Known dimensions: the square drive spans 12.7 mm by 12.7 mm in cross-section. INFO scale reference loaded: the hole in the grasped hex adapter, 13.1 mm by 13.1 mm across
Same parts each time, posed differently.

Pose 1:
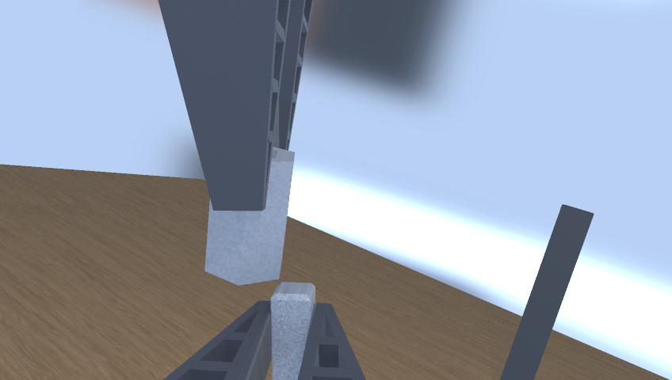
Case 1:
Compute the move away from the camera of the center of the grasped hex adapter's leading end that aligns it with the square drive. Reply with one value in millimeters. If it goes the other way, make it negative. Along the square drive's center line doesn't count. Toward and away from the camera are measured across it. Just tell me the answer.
-15.7
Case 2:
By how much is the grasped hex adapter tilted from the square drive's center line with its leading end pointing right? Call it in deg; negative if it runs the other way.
-7
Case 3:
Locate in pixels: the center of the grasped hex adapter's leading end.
(245, 266)

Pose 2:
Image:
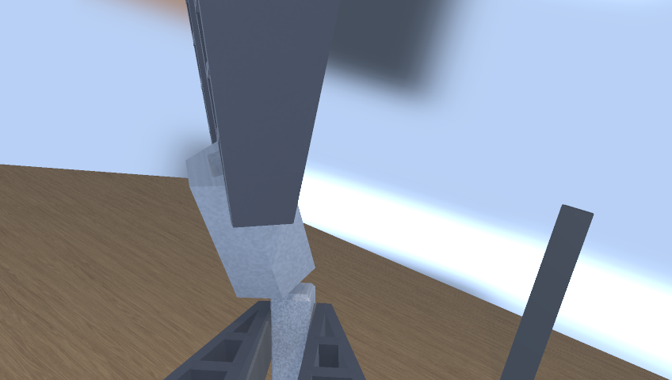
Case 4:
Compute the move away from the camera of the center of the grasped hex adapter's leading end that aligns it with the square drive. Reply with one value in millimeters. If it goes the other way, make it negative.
1.6
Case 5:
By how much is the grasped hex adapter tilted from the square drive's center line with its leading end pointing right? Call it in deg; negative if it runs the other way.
13
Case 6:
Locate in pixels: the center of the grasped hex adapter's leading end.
(271, 267)

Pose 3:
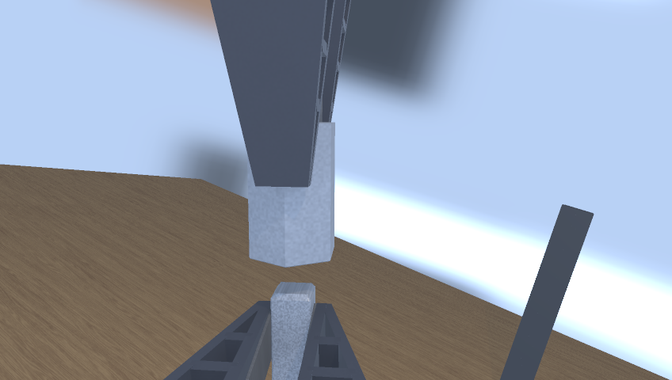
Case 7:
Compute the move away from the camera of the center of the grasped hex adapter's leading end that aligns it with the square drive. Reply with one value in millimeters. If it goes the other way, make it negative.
0.0
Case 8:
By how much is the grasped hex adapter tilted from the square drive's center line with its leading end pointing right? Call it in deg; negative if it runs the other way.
0
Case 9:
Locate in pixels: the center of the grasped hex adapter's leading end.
(293, 253)

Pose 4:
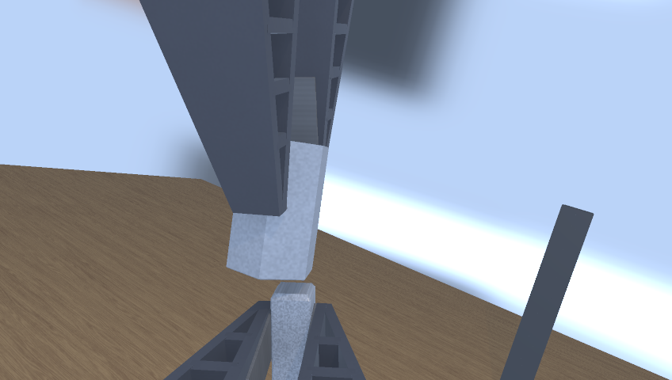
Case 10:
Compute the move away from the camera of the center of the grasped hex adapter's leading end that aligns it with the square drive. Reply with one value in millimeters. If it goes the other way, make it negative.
-1.3
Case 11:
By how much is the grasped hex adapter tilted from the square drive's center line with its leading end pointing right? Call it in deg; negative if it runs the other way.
-8
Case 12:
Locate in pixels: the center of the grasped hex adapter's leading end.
(270, 268)

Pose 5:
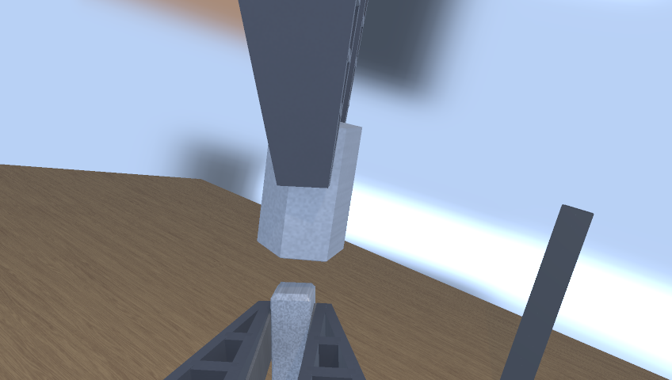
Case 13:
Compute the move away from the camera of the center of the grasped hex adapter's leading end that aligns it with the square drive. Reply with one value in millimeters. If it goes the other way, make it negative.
-5.0
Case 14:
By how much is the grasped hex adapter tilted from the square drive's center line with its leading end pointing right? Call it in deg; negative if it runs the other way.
-8
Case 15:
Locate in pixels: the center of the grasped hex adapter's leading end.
(300, 245)

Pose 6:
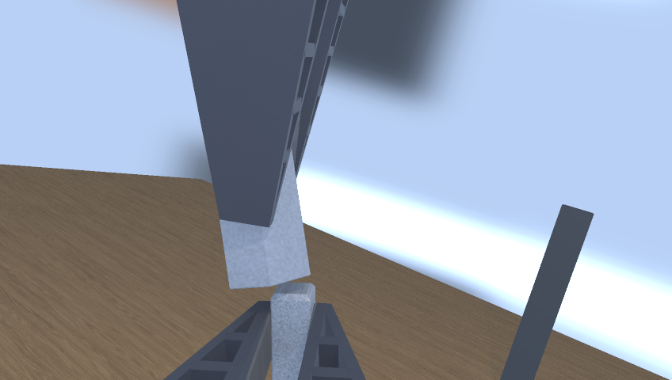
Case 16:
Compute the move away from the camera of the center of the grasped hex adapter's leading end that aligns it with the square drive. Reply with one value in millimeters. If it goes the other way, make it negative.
-1.3
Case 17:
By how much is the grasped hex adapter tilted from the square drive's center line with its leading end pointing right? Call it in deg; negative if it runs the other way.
8
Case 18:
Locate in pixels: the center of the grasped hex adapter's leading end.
(270, 278)

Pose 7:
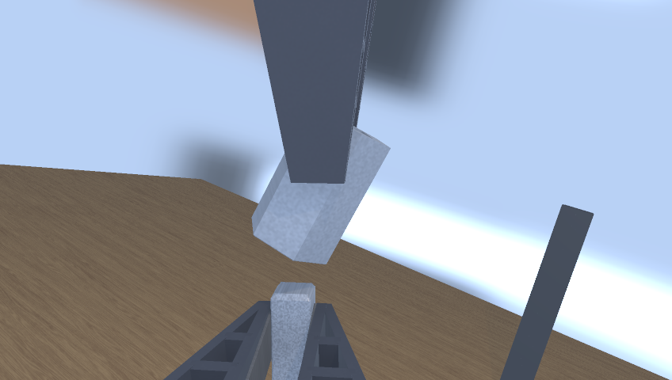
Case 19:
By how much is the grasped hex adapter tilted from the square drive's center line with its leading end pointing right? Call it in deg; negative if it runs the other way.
-27
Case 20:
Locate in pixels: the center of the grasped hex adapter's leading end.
(287, 241)

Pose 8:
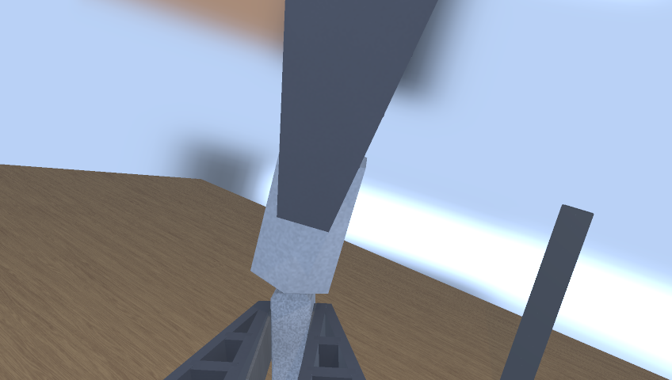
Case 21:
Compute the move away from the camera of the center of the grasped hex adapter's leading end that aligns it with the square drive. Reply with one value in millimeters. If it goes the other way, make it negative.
-0.1
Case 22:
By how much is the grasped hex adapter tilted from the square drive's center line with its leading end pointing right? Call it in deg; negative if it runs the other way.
-14
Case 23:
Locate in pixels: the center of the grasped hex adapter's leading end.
(293, 272)
